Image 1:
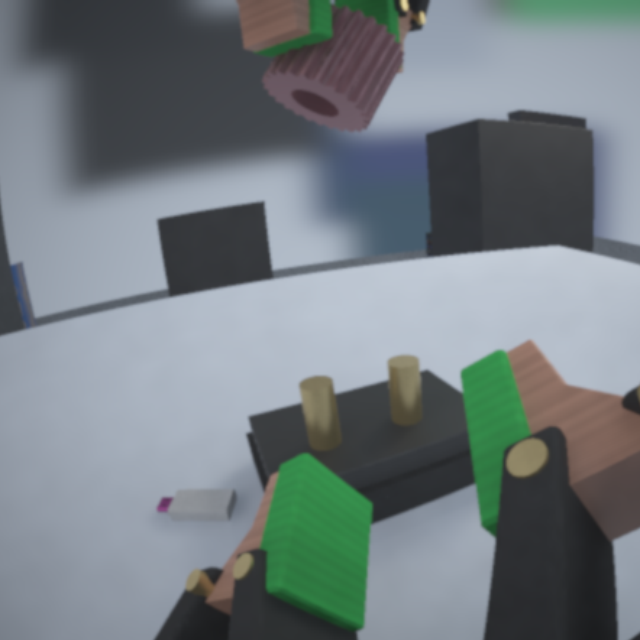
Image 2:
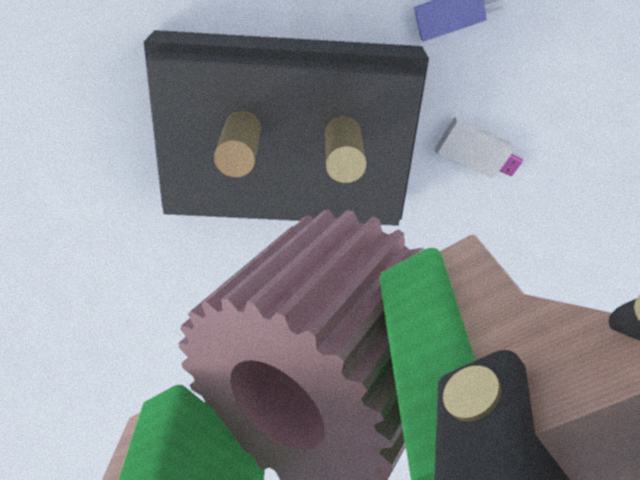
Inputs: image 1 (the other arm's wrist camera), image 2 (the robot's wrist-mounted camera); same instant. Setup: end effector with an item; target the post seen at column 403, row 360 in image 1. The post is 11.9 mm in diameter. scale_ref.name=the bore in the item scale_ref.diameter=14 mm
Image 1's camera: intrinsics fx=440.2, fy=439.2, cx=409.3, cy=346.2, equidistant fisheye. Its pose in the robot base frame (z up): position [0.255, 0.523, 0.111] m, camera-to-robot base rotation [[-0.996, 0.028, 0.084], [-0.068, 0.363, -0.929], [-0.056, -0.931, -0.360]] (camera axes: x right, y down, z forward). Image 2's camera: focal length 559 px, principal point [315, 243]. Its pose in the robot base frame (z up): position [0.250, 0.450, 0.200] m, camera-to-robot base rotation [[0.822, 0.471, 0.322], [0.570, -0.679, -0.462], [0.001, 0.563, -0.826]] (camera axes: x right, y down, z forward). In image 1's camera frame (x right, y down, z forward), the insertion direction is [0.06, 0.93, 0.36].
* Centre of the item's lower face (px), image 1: [314, 103]
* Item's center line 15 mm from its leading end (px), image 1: [339, 59]
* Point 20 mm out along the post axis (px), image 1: [399, 308]
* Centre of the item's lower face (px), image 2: [361, 303]
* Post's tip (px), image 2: [234, 159]
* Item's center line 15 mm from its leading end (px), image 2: [308, 366]
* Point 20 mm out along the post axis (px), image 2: [225, 192]
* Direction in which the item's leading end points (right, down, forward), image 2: [0.52, -0.48, 0.70]
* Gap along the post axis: 86.6 mm
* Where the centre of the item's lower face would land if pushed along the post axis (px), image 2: [340, 100]
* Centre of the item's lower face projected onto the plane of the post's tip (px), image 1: [344, 403]
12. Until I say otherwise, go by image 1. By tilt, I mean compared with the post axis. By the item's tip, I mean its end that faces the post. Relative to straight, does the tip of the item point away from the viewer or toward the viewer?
toward
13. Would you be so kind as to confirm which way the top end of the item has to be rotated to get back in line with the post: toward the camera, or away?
Toward
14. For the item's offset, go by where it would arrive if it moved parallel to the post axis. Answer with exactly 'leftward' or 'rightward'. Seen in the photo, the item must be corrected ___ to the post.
rightward
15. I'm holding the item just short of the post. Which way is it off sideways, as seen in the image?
Left.
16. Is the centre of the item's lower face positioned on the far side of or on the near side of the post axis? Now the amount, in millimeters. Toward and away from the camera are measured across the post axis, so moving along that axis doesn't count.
29.1 mm to the near side
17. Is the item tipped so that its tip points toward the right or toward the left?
Its tip points toward the left.
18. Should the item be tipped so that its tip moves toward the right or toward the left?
Its tip should move toward the right.
